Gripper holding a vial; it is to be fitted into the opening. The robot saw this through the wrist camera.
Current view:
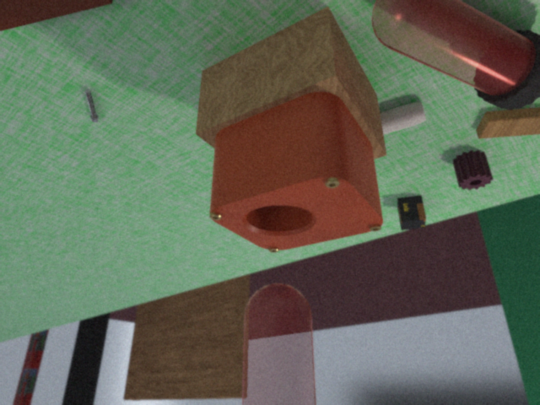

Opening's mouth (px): (279, 221)
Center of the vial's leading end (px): (277, 285)
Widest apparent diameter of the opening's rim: 67 px
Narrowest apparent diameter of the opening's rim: 27 px
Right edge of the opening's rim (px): (312, 221)
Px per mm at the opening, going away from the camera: 0.9
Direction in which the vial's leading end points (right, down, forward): [0.00, -0.88, 0.47]
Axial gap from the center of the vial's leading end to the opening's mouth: 30.1 mm
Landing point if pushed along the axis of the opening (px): (276, 221)
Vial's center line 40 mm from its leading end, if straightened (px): (278, 387)
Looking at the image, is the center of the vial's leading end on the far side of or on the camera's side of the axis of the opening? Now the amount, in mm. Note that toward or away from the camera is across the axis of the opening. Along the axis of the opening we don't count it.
Camera's side, 0.1 mm
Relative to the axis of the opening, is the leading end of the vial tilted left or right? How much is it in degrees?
0°
